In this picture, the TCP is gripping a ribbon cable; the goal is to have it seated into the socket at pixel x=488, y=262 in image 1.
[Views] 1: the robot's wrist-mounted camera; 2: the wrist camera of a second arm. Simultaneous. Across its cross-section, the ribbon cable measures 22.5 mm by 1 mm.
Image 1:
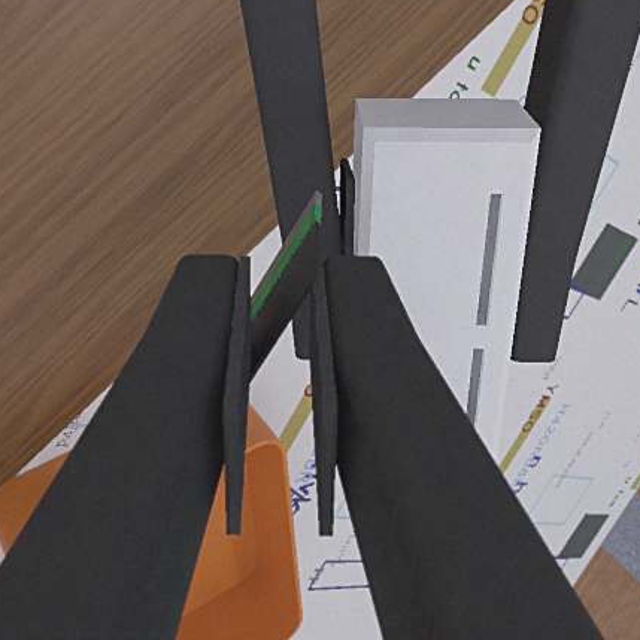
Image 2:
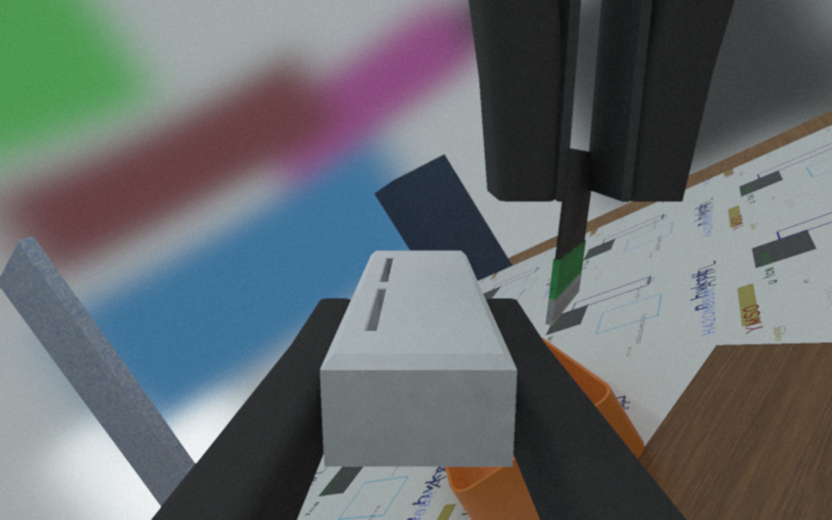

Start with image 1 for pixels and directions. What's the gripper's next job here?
Tilt the ribbon cable's tail end 3° to the right, pivoting on its leading end. Twist it 28° anticlockwise, as seen from its tail end. Move the ribbon cable 30 mm to the right and 11 mm away from the viewer. Then slide it straight in.

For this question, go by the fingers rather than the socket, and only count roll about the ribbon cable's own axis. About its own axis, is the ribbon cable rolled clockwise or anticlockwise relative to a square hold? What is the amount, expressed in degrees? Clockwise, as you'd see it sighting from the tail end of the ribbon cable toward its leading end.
28° clockwise

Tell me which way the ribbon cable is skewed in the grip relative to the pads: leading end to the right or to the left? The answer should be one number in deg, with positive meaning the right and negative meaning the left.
3

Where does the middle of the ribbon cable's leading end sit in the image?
[283, 250]

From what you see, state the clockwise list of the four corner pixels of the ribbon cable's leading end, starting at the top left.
[316, 190], [322, 193], [252, 305], [247, 302]

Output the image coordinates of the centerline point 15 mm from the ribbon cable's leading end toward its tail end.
[276, 301]

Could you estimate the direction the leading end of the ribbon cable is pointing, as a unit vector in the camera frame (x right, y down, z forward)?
[0.09, -0.39, 0.92]

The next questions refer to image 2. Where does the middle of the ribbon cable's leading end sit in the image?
[564, 306]

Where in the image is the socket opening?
[377, 306]

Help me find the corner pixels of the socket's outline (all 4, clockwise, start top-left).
[378, 287], [386, 287], [376, 330], [365, 330]

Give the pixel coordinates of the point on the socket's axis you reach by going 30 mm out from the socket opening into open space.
[374, 129]

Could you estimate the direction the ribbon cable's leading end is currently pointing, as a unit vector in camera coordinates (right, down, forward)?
[-0.06, 0.98, 0.21]

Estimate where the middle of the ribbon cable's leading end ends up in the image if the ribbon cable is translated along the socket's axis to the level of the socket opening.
[563, 310]

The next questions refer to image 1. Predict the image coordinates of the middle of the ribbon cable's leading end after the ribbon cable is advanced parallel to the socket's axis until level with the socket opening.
[283, 247]
